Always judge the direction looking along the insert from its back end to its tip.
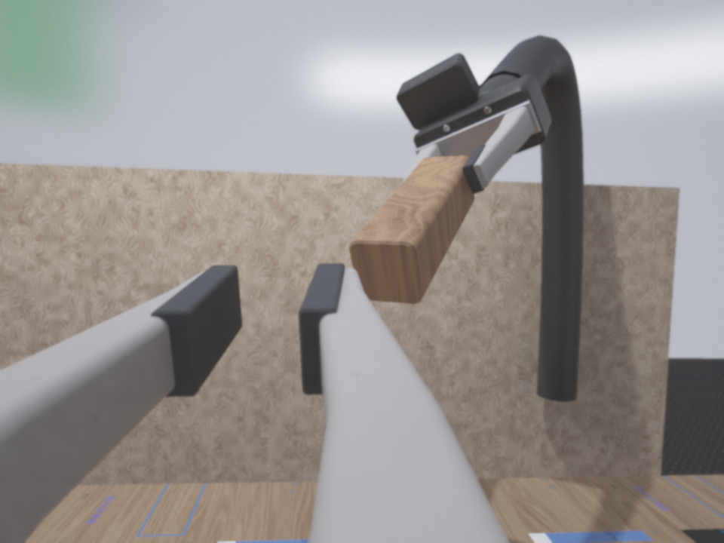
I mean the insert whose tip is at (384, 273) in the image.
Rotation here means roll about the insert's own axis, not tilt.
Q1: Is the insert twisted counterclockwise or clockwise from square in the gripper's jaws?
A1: Counterclockwise
